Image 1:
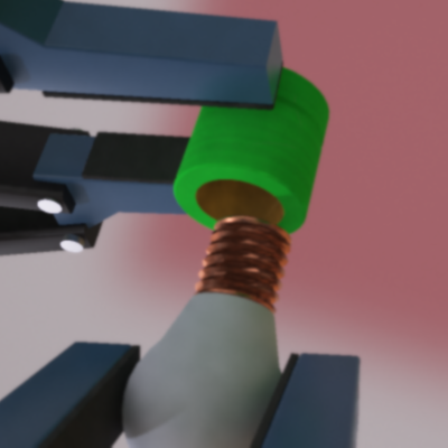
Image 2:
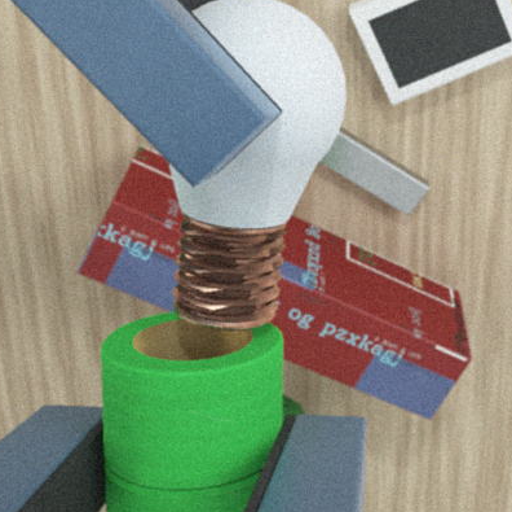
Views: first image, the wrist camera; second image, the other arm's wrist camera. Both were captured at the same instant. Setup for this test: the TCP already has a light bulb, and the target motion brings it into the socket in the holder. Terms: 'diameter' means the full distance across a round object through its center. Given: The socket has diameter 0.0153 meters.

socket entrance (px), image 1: [239, 205]
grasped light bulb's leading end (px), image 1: [254, 232]
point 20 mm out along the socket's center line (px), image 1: [208, 311]
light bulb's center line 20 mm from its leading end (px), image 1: [222, 345]
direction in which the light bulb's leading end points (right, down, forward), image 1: [0.16, -0.83, 0.53]
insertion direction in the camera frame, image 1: [0.12, -0.76, 0.63]
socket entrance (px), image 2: [193, 338]
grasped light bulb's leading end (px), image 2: [224, 311]
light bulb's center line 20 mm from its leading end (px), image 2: [240, 166]
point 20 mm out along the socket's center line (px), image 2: [191, 188]
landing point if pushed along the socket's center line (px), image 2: [224, 331]
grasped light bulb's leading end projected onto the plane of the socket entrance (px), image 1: [258, 218]
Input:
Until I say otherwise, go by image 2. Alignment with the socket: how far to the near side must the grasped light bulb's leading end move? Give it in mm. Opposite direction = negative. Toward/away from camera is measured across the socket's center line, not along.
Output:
+1.9
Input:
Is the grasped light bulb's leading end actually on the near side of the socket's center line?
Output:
no
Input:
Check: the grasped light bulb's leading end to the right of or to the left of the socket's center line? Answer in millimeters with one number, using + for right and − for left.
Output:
+4.0
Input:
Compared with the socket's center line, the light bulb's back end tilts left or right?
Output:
right
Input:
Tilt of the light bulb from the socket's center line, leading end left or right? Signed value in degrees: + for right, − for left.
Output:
-6.2
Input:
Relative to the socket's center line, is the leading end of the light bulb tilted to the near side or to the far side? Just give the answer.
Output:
far side
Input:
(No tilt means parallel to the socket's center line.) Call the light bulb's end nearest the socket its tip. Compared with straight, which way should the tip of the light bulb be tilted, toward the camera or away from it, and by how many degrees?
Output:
Toward the camera, 3.7°
